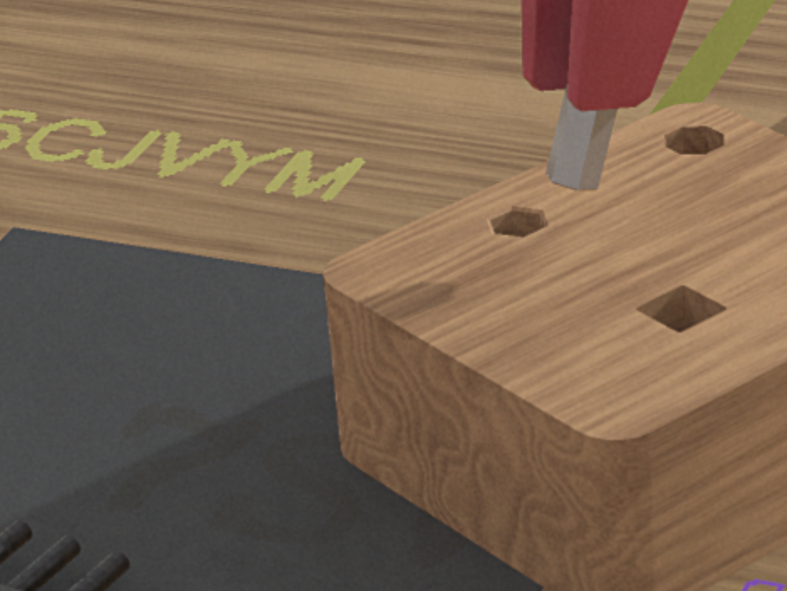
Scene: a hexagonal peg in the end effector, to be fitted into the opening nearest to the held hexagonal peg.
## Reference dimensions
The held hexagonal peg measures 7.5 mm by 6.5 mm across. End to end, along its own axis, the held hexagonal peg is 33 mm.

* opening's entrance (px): (517, 221)
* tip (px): (571, 183)
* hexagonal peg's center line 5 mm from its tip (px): (579, 147)
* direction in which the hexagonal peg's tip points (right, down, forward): [-0.23, 0.91, 0.33]
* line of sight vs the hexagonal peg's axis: 76°
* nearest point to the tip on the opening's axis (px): (513, 155)
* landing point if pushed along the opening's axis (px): (574, 250)
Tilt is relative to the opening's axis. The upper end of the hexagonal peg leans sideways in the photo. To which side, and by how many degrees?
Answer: Right, 16°
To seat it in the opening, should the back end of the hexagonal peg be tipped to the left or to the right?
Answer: left
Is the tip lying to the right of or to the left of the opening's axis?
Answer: right
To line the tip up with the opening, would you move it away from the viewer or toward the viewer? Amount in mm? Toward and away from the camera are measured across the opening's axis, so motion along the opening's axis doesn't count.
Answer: 9 mm away
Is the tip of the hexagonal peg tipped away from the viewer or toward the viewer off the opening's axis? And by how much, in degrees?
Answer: 14° toward
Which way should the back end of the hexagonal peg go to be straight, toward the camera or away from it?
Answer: Toward the camera, by 14°.
